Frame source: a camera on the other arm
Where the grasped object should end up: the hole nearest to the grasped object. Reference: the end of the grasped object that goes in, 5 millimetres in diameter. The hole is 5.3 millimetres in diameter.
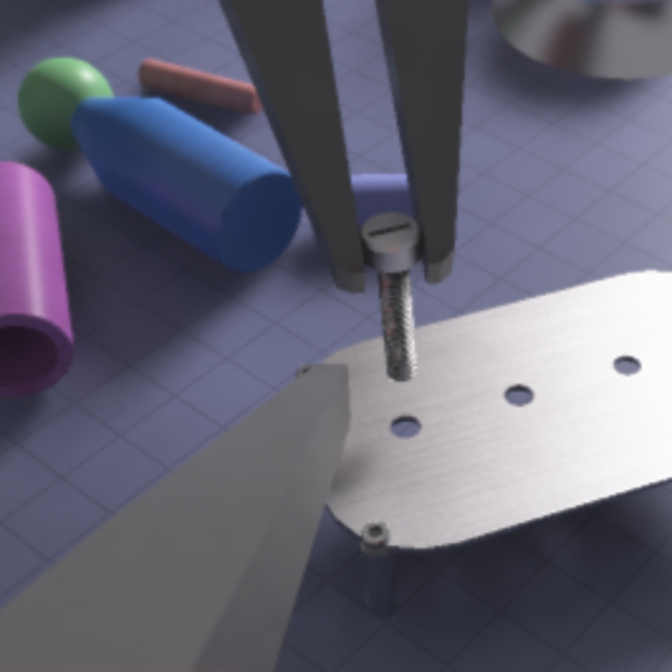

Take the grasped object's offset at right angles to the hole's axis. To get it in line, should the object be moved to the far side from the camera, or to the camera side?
To the camera side, 5.3 mm.

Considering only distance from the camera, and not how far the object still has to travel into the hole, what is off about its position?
It is too far from the camera
